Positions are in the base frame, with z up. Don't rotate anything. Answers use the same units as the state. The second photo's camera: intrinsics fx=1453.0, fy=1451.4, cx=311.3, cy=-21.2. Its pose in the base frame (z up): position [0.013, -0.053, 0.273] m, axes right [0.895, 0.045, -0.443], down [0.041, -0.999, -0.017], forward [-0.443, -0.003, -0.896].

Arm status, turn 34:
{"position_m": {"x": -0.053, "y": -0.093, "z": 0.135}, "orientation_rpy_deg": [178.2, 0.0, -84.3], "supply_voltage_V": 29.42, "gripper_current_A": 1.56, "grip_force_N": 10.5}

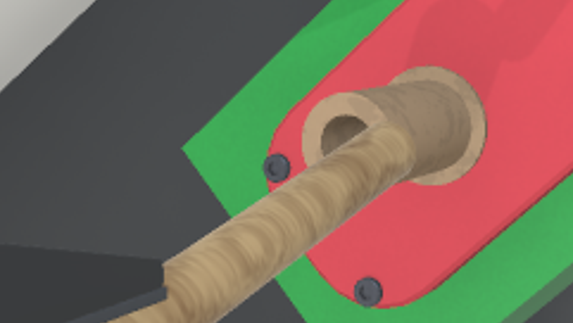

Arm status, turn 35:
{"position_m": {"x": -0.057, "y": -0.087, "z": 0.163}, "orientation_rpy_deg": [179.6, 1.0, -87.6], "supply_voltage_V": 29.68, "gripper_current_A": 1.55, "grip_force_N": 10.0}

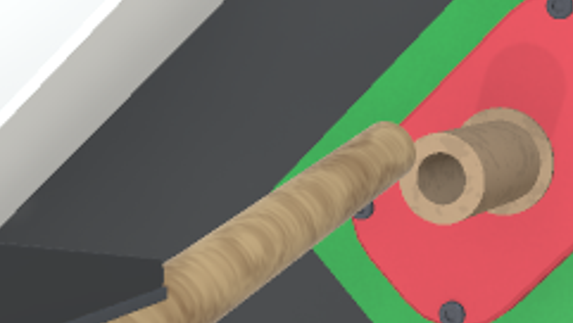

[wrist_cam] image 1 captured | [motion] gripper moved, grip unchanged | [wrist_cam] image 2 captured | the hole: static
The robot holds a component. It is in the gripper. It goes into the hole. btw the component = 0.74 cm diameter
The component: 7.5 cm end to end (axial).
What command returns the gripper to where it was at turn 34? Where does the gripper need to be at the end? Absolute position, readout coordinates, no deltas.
{"x": -0.053, "y": -0.093, "z": 0.135}
